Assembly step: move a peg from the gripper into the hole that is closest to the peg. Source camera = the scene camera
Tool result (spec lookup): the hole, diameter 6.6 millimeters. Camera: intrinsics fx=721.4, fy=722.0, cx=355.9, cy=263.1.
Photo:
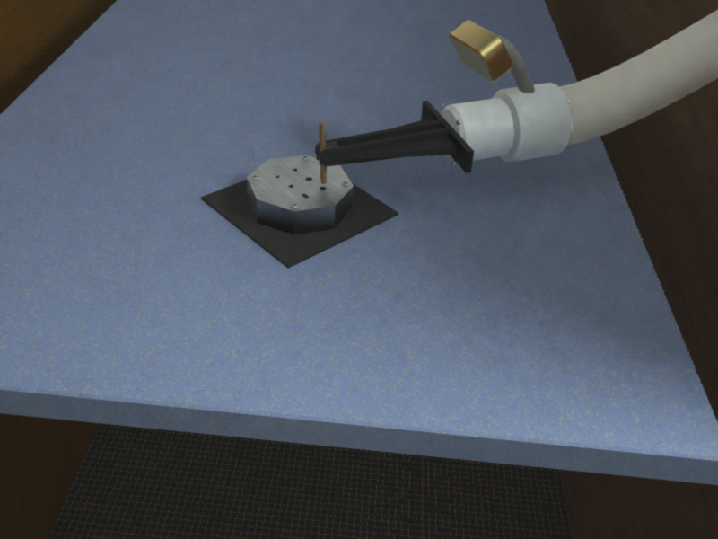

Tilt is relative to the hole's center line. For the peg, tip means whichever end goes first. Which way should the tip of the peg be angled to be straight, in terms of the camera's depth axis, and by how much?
Away from the camera, 5°
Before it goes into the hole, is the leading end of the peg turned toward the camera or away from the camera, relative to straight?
toward
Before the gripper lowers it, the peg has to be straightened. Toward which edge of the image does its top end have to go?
Right
